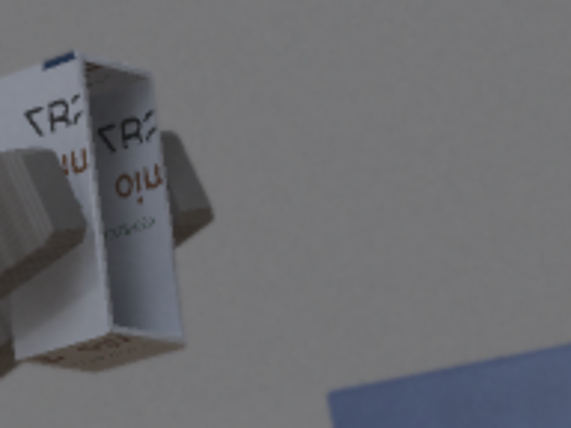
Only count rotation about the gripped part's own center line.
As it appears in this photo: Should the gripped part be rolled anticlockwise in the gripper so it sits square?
Yes

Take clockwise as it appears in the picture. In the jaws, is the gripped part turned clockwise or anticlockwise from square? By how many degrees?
Clockwise, 13°

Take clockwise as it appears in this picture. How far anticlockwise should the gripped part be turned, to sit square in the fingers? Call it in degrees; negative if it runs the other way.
13

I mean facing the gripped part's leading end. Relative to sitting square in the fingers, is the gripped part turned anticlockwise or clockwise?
Clockwise
